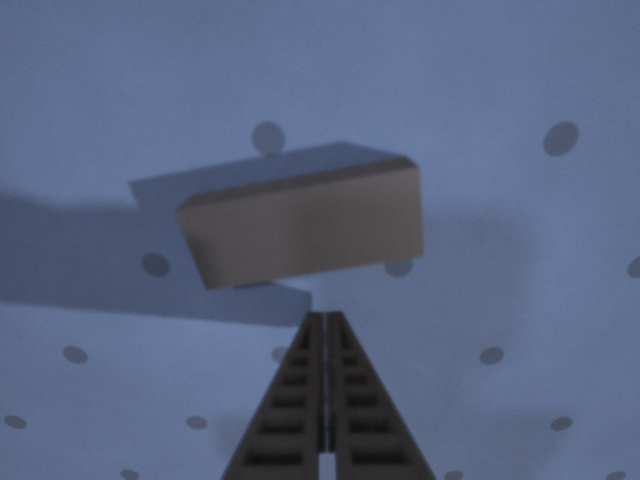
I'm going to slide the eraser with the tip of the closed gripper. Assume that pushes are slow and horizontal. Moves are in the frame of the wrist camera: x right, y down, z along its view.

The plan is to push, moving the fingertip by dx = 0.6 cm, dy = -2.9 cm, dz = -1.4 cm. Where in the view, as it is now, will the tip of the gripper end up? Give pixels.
(351, 221)

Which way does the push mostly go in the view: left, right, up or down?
up

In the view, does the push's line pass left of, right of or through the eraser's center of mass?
Right of it

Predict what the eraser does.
It slides, and turns counterclockwise by about 30° (seen from above).

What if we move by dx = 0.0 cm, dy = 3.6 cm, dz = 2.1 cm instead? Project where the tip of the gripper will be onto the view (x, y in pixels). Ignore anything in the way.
(324, 418)
